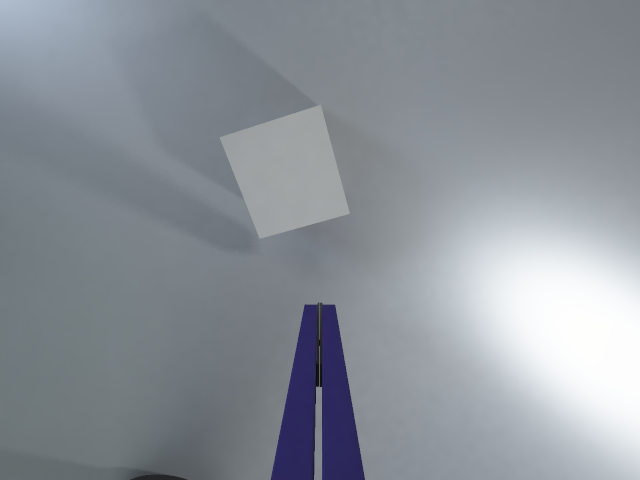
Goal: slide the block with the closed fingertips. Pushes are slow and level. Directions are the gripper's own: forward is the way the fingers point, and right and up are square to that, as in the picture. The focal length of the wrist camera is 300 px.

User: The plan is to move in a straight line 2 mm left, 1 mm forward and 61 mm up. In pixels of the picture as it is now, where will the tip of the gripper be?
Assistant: (315, 194)

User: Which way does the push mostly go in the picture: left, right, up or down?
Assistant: up

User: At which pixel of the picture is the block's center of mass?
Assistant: (291, 170)

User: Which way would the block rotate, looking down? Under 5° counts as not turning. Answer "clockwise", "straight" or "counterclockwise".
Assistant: counterclockwise
